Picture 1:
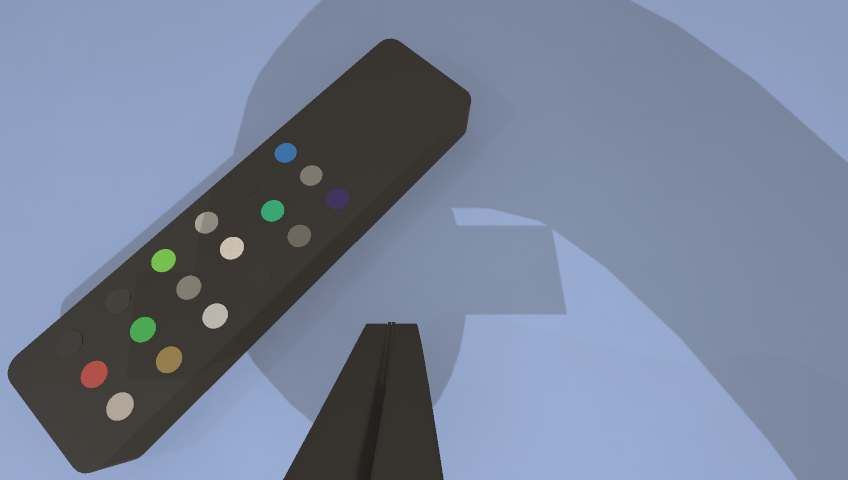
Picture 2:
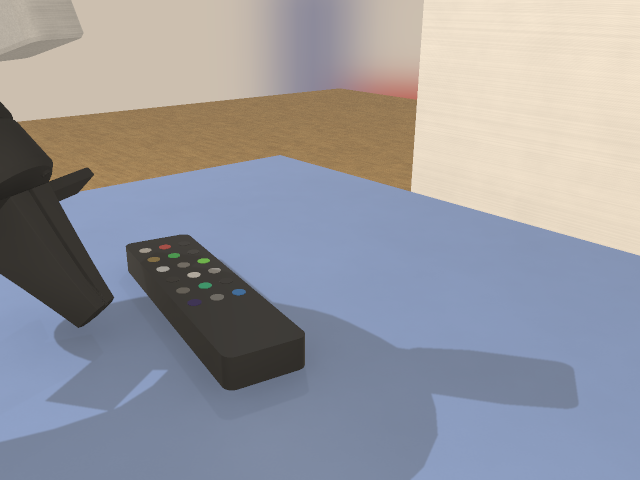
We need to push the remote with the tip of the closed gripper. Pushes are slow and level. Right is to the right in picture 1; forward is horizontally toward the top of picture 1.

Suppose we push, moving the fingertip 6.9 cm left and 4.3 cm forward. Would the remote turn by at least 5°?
Yes.
